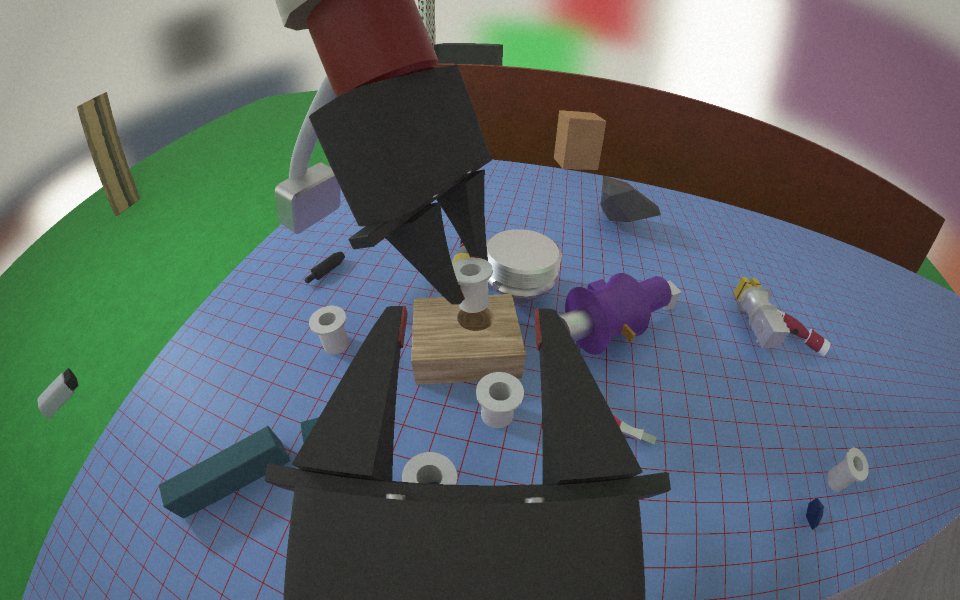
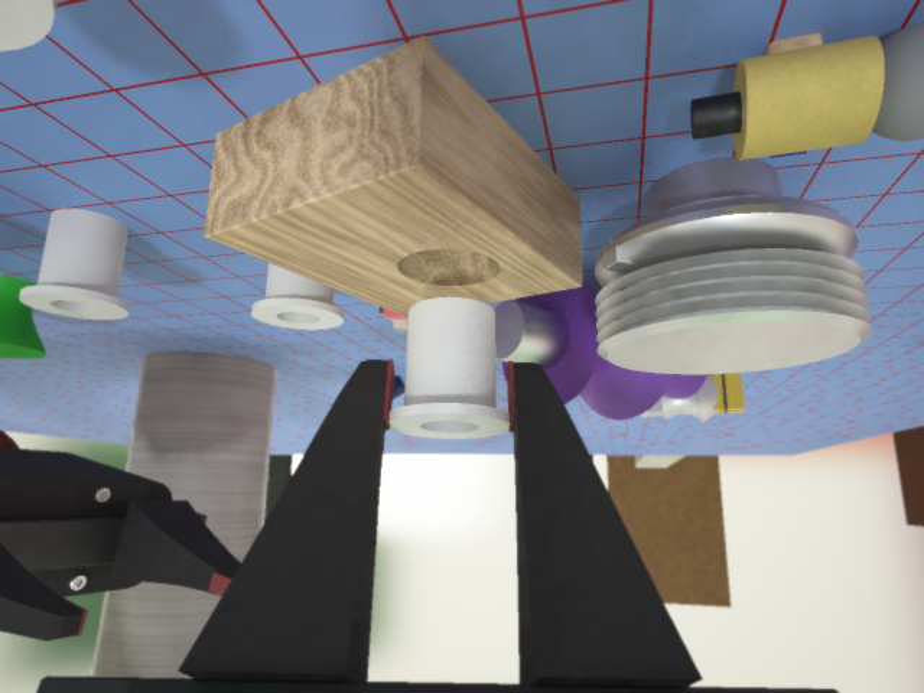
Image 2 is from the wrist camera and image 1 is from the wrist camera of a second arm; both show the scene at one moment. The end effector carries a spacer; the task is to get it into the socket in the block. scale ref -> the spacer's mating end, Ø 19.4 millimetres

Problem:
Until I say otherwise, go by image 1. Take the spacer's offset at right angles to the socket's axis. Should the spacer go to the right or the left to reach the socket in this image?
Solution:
The right

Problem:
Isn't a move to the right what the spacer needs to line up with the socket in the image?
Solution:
Yes

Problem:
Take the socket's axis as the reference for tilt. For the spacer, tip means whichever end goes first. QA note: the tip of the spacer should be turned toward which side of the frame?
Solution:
Left

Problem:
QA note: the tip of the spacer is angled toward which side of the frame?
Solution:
Right

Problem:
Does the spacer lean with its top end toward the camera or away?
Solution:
away

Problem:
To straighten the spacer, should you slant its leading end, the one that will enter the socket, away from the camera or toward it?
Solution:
away
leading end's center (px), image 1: (473, 302)
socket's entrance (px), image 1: (475, 317)
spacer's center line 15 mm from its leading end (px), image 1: (471, 283)
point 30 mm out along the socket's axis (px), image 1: (476, 281)
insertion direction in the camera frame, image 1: [-0.02, 0.74, 0.67]
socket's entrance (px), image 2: (449, 268)
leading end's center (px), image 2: (452, 314)
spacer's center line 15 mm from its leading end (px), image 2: (450, 379)
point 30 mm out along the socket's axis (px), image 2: (446, 397)
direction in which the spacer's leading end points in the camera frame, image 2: [0.01, -0.94, 0.34]
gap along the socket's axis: 11.5 mm
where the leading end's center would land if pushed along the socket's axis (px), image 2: (453, 266)
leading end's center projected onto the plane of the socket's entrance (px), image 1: (473, 315)

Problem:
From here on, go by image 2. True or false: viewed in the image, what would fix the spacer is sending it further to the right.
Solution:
False
